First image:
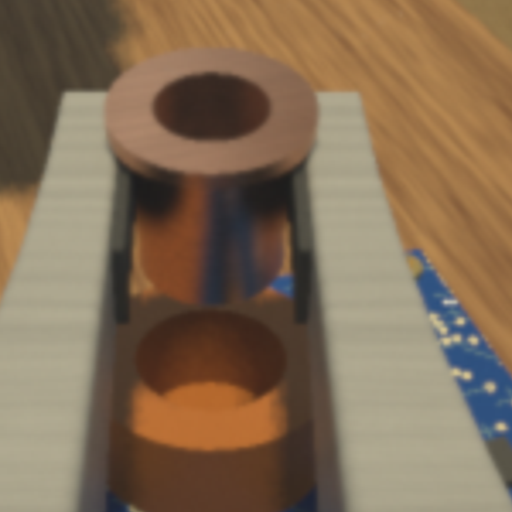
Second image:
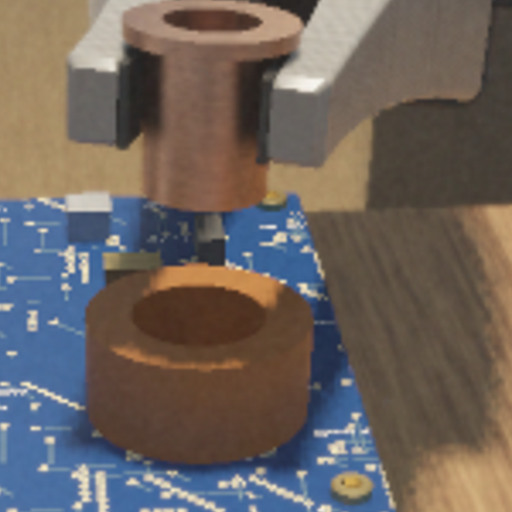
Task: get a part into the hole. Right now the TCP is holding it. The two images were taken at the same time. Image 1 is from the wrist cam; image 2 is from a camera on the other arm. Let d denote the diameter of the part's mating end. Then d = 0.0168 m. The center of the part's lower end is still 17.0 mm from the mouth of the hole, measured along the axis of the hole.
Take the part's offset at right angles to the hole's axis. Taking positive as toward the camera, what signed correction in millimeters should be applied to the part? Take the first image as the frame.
-1.1 mm

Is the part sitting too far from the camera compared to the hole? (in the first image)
No

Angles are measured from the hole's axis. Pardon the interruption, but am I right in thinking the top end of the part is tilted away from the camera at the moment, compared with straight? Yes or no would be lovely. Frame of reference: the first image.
No

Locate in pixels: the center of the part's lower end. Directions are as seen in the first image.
[211, 254]

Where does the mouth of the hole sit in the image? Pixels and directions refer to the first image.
[211, 357]

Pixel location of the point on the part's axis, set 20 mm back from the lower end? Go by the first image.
[211, 113]

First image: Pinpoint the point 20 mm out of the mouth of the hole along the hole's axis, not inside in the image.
[212, 227]

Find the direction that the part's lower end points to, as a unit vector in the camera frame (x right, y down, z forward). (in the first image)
[0.00, 0.81, 0.59]

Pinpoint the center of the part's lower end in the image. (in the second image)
[203, 190]

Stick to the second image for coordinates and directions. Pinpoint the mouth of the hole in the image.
[198, 314]

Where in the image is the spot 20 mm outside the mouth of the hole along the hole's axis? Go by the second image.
[201, 171]

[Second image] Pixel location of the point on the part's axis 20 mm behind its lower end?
[211, 28]

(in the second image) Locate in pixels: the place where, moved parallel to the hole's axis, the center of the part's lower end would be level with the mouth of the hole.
[201, 311]

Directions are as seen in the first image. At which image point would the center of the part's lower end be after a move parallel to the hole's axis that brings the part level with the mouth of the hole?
[210, 363]

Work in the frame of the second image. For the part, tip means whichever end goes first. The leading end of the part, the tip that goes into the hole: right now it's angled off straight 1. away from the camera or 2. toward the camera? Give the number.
2
